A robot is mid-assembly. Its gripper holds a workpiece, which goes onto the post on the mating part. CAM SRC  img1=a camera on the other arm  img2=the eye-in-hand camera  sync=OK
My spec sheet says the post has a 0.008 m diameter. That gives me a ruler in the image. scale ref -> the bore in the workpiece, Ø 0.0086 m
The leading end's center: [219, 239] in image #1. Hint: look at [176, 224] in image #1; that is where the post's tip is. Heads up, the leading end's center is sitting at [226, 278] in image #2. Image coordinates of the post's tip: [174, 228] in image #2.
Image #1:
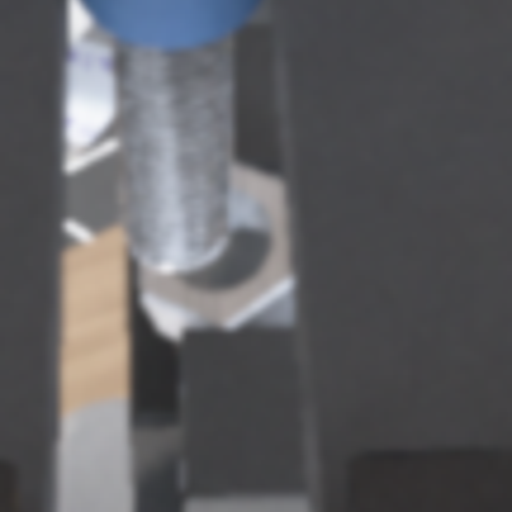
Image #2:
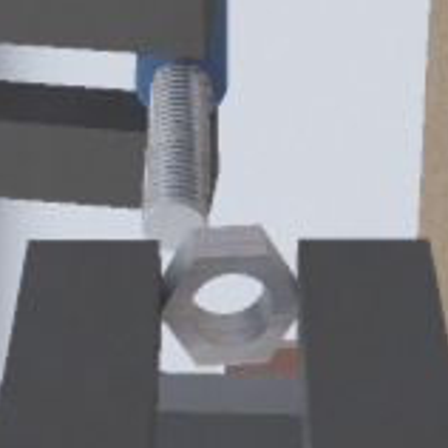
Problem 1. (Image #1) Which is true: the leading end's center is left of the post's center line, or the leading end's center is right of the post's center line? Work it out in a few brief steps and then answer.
Leading end at [219, 239], post at [176, 224]
Gap along the axis ≈ 12.1 mm
Pushed straight on, it lands at [219, 151]
Its miss has a component of 43.7 px right
Scale that way ≈ 13.78 px/mm
Offset = 43.7 / 13.78 = 3.2 mm
Answer: Right
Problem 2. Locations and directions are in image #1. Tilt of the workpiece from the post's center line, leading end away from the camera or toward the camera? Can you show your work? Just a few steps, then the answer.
Leading end at [219, 239]
10 mm back along its center line: [246, 293]
If it were straight, that would be at [219, 305]
The difference has a component of 10.4 px away from the camera
At about 11.22 px/mm, that's 10.4 / 11.22 = 0.9 mm
Its back end leans asin(0.9 / 10) = 5° that way, so its leading end points toward the camera
Answer: Toward
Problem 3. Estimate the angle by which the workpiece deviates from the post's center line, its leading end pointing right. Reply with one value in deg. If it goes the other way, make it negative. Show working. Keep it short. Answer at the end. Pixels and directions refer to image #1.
Leading end at [219, 239]
10 mm back along its center line: [246, 293]
If it were straight, that would be at [219, 305]
The difference has a component of 27.9 px right
At about 12.41 px/mm, that's 27.9 / 12.41 = 2.2 mm
Its back end leans asin(2.2 / 10) = 13° that way, so its leading end points left
Answer: -13
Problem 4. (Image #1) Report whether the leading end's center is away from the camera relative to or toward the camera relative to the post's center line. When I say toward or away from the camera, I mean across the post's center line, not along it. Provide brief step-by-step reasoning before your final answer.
Image #1: leading end at [219, 239], post at [176, 224]
Image #2: leading end at [226, 278], post at [174, 228]
Let g be the gap along the axis, d the offset away from image #1's camera, and s the offset to the right in image #1
s ≈ 3.2 mm
In image #1 it looks 1.2 mm out along the axis: 0.52 g - 0.85 d + 0.02 s = 1.2
In image #2 it looks 5.1 mm out along the axis: 0.65 g - 0.07 d - 0.76 s = 5.1
Solving: g = 12.3 mm, d = 6.2 mm
Answer: Away
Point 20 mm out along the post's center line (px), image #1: [179, 362]
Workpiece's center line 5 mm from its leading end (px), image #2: [230, 302]
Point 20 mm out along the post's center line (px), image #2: [168, 354]
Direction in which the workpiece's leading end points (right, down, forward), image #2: [-0.10, -0.40, 0.91]
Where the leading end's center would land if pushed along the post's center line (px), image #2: [226, 205]
